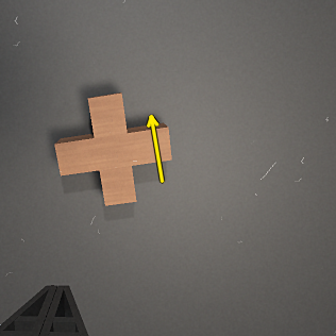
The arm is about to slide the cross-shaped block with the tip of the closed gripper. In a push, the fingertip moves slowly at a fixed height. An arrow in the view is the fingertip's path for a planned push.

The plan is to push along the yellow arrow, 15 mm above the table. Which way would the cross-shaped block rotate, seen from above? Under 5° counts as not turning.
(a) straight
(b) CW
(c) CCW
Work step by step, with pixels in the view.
The push goes from (162, 181) to (151, 116).
In the view, it goes mostly up.
The center of mass is at (113, 148).
The push's line passes right of the center of mass.
Pushing up, right of the center of mass, turns it counterclockwise.
Answer: c
